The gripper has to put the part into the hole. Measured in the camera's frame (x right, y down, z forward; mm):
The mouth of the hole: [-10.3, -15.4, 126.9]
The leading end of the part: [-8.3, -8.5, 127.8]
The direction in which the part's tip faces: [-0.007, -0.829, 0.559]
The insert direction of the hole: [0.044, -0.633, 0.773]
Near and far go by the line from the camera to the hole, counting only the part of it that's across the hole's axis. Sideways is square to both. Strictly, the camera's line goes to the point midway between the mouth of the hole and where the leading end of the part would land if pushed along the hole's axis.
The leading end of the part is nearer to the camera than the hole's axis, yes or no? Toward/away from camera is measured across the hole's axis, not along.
no
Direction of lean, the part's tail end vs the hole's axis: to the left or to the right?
right
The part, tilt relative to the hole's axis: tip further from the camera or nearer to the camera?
nearer
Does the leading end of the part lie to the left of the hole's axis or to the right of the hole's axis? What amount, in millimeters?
3.3 mm right
